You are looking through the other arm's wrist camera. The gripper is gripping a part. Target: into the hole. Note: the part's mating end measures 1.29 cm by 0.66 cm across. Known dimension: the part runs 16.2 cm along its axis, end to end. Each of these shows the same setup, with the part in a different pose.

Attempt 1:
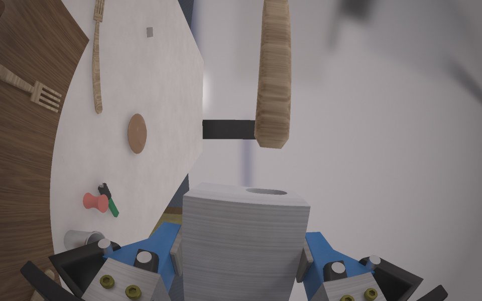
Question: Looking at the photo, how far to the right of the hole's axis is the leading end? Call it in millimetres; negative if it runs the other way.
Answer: 0.0
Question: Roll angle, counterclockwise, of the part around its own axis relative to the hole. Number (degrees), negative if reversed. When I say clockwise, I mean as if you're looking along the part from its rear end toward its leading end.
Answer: 0
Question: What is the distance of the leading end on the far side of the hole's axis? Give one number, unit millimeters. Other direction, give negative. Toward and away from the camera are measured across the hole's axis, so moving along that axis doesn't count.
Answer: 0.0
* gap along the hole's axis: 16.0 mm

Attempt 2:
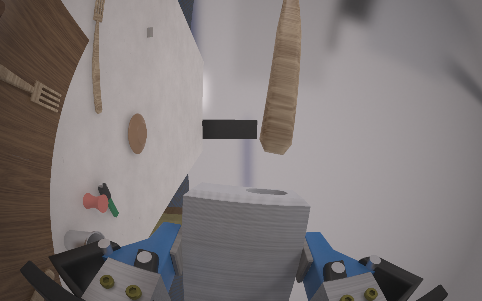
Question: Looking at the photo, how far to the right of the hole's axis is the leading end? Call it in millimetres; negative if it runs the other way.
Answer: 1.3
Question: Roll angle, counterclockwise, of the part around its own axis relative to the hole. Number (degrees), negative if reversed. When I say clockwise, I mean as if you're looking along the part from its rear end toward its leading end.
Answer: 0
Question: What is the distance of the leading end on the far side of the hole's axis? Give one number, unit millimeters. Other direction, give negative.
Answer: 3.9
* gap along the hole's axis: 14.5 mm

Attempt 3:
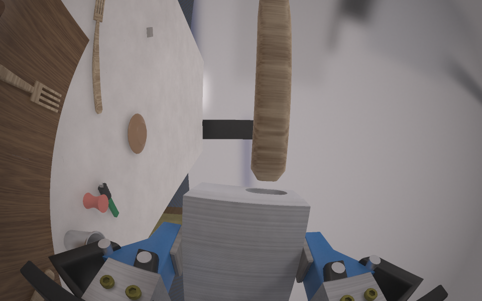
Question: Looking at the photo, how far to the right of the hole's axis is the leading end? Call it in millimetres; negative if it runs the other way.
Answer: -0.2
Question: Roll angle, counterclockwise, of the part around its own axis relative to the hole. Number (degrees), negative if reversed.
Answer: 0
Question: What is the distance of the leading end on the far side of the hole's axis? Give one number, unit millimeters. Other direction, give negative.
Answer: 1.7
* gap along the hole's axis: 4.2 mm

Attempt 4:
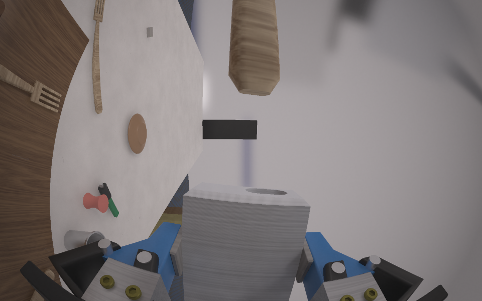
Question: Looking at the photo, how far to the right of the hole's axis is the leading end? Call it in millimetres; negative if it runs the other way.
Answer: -5.7
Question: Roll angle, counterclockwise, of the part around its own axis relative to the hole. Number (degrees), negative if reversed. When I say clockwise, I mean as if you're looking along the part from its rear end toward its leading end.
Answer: 18
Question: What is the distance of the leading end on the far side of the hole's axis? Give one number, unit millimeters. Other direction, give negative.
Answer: -25.6
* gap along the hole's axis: 27.6 mm
